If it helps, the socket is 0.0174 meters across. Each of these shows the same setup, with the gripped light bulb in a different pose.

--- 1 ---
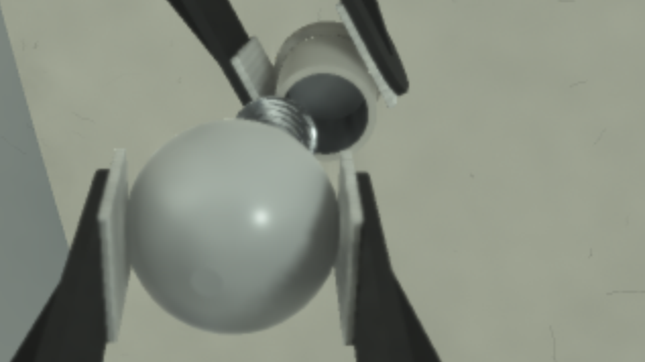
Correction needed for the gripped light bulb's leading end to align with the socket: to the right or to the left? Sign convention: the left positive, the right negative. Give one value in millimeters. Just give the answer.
-8.8
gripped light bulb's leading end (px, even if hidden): (275, 134)
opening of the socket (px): (324, 114)

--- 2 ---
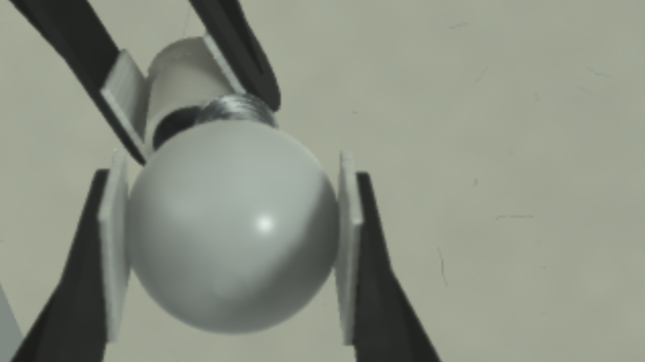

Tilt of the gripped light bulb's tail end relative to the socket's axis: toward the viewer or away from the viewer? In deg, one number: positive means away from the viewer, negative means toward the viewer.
-8.3

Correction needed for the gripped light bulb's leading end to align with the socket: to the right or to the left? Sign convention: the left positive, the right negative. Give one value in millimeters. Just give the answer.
7.7
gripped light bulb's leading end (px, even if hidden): (236, 130)
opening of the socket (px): (196, 143)

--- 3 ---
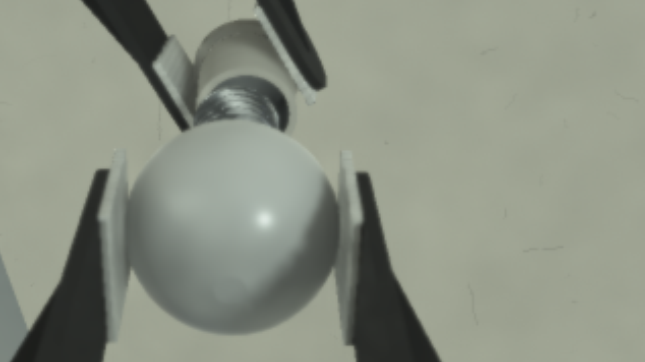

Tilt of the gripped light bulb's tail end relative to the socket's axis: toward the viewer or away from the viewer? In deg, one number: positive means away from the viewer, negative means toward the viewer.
0.0

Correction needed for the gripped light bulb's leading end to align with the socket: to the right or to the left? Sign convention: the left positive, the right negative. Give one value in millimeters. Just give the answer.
-2.0
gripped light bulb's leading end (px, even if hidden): (236, 122)
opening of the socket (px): (246, 114)
